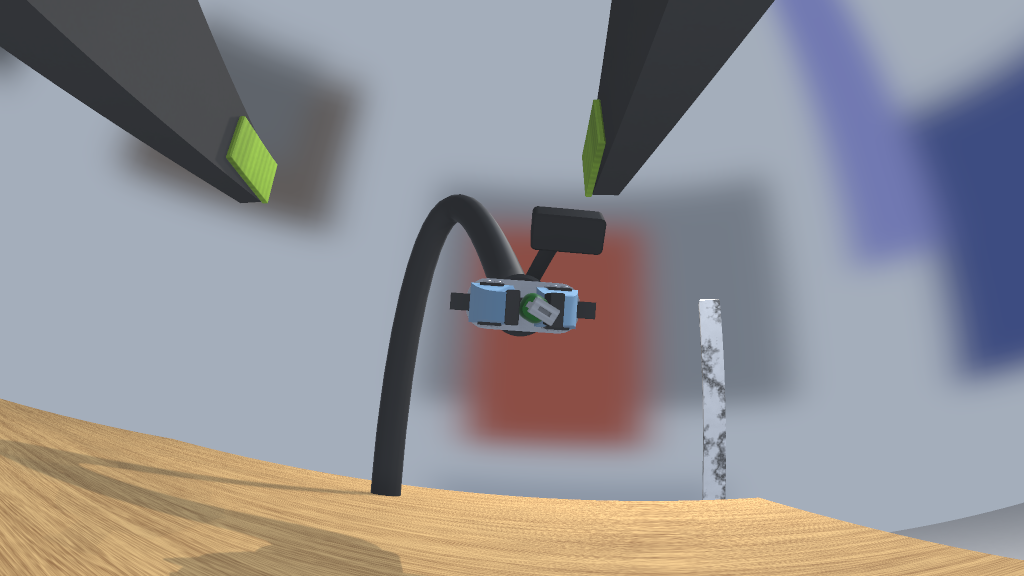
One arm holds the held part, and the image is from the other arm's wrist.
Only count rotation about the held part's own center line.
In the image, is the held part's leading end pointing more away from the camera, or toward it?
toward

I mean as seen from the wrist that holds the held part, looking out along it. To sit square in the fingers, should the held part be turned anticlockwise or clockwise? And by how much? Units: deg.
clockwise, 28°

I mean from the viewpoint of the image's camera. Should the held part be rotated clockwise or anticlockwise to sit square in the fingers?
anticlockwise
